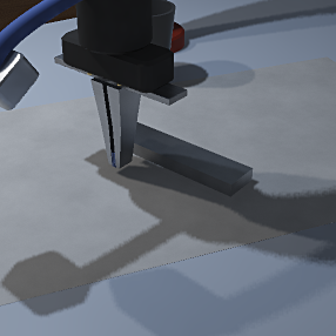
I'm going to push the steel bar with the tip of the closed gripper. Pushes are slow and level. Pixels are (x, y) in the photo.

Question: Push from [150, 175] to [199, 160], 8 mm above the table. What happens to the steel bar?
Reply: It slides, and turns counterclockwise by about 20° (seen from above).
